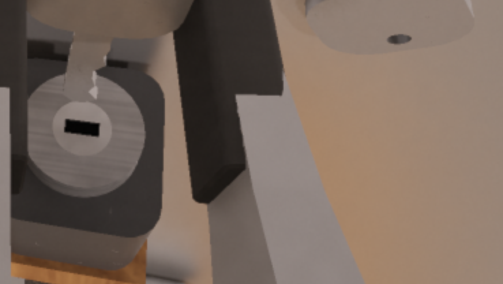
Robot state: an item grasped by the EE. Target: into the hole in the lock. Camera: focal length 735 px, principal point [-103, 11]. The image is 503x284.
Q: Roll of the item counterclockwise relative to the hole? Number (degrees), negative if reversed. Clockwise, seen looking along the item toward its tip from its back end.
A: -1
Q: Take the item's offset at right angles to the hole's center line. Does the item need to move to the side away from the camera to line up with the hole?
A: No
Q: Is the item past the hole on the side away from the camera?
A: Yes
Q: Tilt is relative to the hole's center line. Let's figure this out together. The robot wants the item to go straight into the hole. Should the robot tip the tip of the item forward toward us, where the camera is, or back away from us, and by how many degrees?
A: Forward toward us, 2 degrees.
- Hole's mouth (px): [81, 127]
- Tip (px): [78, 96]
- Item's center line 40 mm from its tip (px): [101, 5]
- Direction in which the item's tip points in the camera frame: [0.12, 0.46, 0.88]
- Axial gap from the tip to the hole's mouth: 13.5 mm
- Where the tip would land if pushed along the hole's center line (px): [74, 119]
